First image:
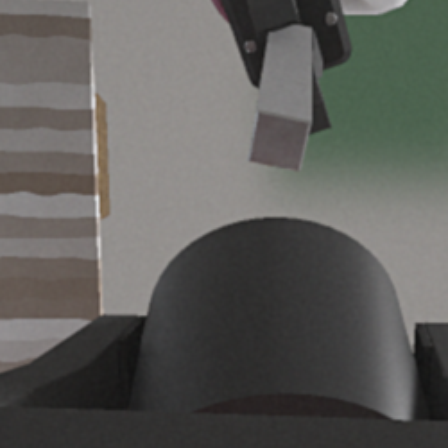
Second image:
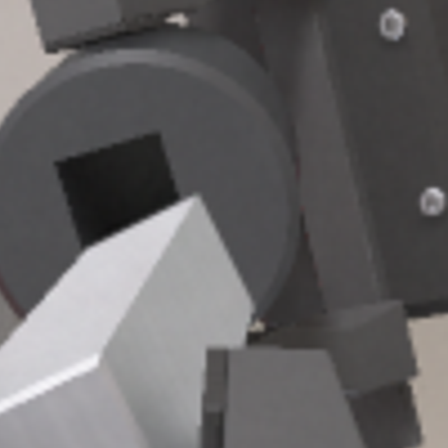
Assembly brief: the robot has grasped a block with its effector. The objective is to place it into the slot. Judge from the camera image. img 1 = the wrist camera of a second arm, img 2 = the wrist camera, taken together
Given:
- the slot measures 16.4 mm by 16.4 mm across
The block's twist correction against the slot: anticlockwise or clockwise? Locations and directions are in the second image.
The twist correction is clockwise.
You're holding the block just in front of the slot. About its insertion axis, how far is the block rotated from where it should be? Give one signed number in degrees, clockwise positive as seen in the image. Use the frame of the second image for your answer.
-10°
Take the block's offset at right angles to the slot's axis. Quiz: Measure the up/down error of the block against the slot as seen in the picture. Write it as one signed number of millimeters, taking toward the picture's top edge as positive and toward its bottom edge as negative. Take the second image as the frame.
+3 mm
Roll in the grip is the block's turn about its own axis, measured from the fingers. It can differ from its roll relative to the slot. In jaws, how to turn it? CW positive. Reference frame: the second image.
+29°
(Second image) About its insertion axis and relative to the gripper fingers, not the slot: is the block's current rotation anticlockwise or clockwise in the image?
anticlockwise
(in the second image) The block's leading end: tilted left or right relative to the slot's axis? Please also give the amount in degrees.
Right, 2°
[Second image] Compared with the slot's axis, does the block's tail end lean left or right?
Left
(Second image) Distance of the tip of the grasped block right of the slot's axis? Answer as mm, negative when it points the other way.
+11
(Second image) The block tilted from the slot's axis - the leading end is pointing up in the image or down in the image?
Down
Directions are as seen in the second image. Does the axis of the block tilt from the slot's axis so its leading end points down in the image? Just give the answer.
Yes
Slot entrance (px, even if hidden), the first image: (290, 327)
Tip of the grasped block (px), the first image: (278, 142)
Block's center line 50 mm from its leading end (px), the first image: (284, 79)
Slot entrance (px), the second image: (122, 199)
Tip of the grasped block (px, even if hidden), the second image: (170, 276)
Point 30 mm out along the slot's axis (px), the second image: (103, 238)
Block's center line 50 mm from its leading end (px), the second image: (121, 368)
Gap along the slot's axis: 65 mm
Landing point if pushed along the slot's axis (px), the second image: (197, 181)
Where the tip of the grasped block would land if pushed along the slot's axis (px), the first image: (287, 279)
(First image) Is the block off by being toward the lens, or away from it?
Toward the lens, 11 mm.
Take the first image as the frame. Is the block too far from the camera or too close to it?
Too close to the camera, by 11 mm.
